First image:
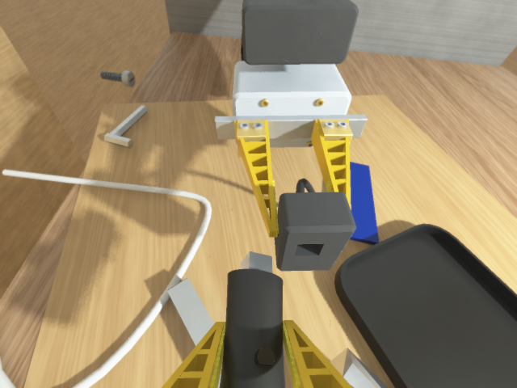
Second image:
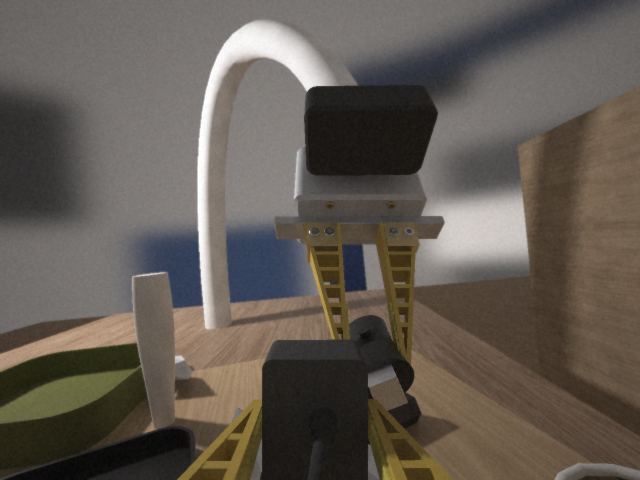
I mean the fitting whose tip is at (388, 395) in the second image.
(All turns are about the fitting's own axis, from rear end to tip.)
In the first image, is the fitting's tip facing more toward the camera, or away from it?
away

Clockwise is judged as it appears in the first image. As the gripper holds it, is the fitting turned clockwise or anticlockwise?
clockwise
